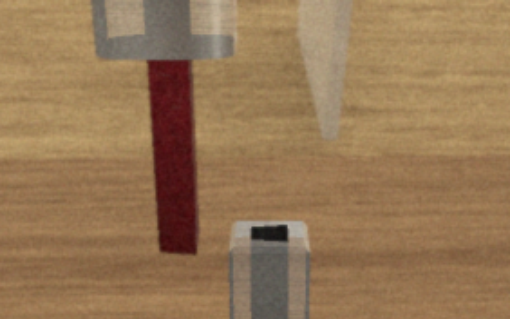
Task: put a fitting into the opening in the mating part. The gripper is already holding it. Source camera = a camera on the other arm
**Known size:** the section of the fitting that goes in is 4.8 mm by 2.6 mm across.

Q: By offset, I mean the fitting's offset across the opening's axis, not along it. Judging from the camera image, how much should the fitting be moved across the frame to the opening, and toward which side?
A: 6.4 mm toward the right
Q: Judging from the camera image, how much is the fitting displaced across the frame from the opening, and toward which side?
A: 6.4 mm toward the left
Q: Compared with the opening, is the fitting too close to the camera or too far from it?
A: Too close
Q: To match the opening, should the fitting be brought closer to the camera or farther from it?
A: Farther
